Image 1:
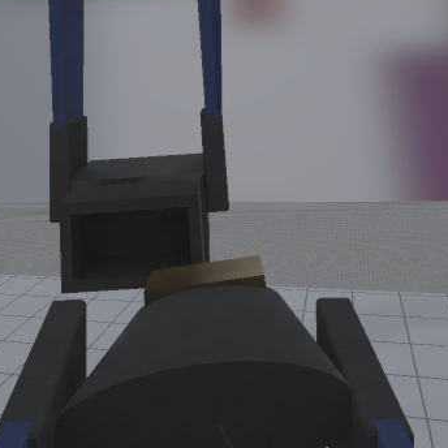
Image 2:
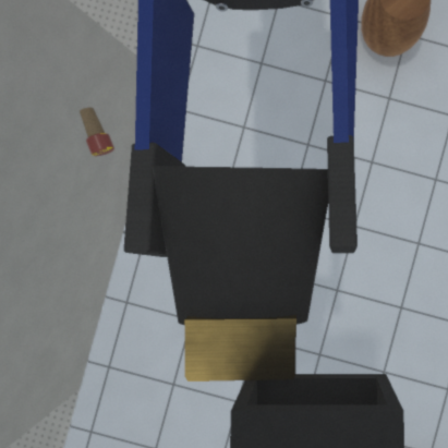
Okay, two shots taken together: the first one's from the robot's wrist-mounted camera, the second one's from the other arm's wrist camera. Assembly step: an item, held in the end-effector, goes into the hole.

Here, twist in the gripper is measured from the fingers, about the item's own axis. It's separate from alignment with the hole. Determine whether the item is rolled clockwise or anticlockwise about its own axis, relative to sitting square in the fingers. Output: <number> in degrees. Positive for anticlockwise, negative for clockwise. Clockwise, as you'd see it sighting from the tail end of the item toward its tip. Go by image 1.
8

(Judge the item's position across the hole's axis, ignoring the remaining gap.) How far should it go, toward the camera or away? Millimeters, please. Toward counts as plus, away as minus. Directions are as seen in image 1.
+7 mm

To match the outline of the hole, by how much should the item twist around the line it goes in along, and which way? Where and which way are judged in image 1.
Clockwise, 4°.

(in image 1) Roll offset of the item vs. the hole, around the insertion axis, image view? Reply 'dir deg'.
ccw 4

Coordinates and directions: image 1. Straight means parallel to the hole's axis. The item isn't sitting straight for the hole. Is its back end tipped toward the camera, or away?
Toward

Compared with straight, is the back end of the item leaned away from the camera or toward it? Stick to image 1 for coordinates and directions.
Toward the camera

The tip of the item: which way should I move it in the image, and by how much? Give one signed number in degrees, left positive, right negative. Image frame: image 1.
3°

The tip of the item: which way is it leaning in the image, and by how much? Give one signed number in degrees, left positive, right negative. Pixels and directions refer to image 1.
-3°

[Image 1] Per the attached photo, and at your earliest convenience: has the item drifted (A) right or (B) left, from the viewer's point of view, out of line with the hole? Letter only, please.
A

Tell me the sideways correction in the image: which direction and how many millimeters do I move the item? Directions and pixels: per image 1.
Left, 25 mm

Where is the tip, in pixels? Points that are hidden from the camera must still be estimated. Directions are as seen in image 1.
[209, 289]

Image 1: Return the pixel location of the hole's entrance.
[130, 243]

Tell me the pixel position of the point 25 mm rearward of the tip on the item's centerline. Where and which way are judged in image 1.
[207, 328]

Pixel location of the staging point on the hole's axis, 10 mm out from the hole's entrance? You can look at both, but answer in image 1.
[124, 258]

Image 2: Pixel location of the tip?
[243, 369]

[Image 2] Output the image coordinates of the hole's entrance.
[317, 390]

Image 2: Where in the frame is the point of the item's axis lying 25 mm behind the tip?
[243, 287]

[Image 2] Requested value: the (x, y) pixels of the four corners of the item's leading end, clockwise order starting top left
[198, 360], [292, 358], [292, 379], [188, 381]

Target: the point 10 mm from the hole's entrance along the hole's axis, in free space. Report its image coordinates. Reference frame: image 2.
[317, 352]

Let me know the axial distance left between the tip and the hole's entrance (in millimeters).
1 mm

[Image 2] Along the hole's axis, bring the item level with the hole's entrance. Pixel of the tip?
[243, 373]

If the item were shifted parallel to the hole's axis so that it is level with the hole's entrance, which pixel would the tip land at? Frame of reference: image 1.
[209, 287]
